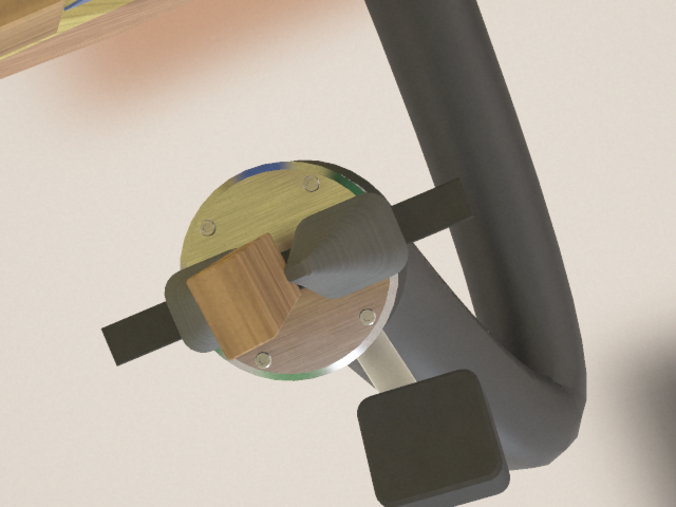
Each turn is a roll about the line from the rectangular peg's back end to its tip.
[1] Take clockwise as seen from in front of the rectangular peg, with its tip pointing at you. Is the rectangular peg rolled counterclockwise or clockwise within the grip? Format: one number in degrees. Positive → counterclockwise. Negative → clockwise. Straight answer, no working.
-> 4.5

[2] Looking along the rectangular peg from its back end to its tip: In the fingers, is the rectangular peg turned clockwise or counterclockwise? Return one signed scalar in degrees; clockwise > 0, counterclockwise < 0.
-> 4.5

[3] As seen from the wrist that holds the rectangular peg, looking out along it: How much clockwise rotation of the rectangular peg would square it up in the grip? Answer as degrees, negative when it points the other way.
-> -4.5

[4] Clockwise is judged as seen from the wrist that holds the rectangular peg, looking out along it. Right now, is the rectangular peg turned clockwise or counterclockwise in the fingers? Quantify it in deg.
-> 4.5° clockwise
